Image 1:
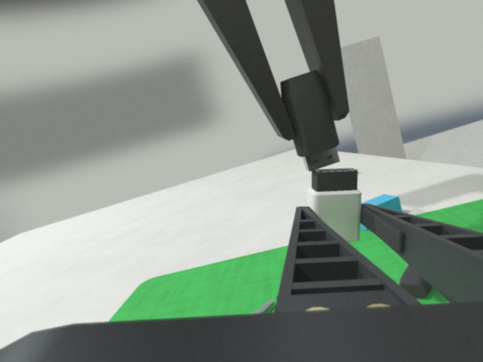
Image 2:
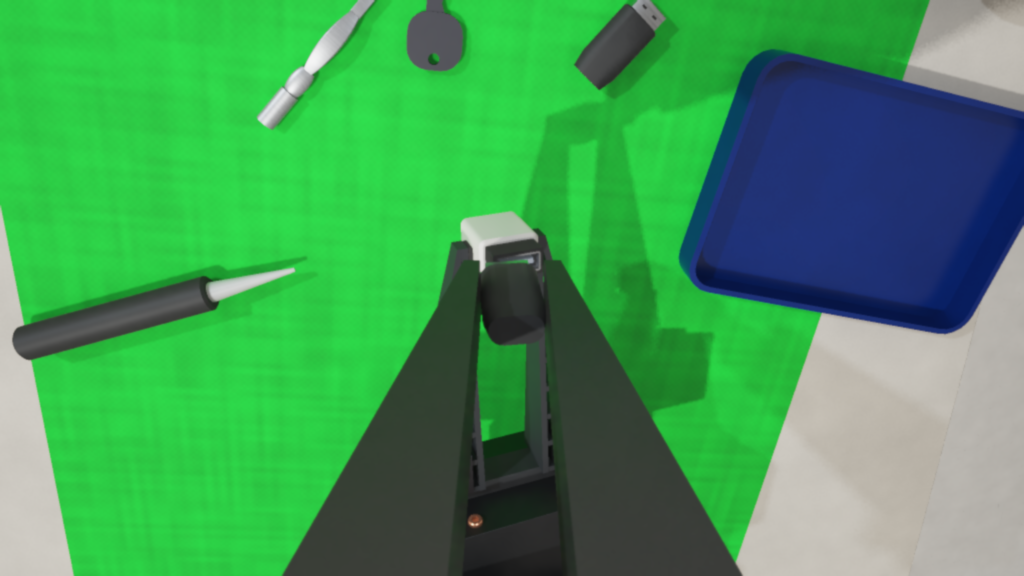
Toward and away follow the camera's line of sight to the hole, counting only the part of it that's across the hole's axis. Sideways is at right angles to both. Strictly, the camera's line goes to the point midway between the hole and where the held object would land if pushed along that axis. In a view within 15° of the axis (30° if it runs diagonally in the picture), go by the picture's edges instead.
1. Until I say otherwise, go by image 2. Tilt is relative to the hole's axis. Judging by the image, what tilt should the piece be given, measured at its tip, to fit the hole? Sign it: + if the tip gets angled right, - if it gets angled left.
-13°
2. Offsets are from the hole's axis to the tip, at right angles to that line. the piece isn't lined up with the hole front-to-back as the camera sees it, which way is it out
forward, toward the camera
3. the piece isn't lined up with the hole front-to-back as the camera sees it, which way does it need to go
back, away from the camera
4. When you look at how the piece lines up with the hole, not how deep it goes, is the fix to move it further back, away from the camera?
Yes
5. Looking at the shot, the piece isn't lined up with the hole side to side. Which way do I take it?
Right
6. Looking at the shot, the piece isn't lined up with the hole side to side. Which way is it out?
Left
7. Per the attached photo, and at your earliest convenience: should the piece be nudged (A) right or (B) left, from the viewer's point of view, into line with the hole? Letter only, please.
A
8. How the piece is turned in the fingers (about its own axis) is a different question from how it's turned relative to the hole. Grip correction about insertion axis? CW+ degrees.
+3°
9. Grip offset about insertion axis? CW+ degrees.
-3°
